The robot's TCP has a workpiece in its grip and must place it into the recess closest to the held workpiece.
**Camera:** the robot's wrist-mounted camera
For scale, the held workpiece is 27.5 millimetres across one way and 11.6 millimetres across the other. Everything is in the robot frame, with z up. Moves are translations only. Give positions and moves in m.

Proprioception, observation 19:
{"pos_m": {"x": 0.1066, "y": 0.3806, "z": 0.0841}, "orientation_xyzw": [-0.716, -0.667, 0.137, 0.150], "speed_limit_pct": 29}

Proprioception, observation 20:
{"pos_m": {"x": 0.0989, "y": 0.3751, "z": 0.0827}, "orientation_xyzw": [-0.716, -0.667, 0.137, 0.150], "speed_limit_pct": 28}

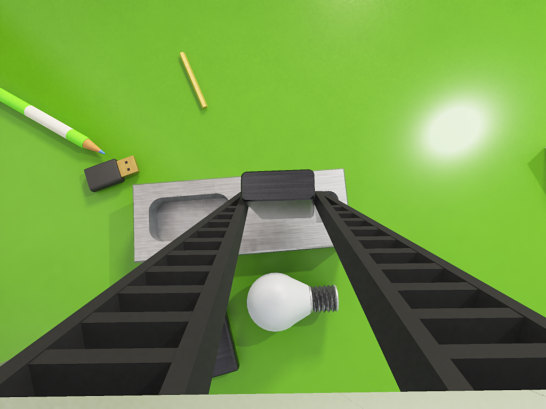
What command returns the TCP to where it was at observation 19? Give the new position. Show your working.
Now at {"x": 0.0989, "y": 0.3751, "z": 0.0827}
Move by {"x": 0.0077, "y": 0.0055, "z": 0.0014}
x: 0.0989 + 0.0077 = 0.1066
y: 0.3751 + 0.0055 = 0.3806
z: 0.0827 + 0.0014 = 0.0841
=> {"x": 0.1066, "y": 0.3806, "z": 0.0841}
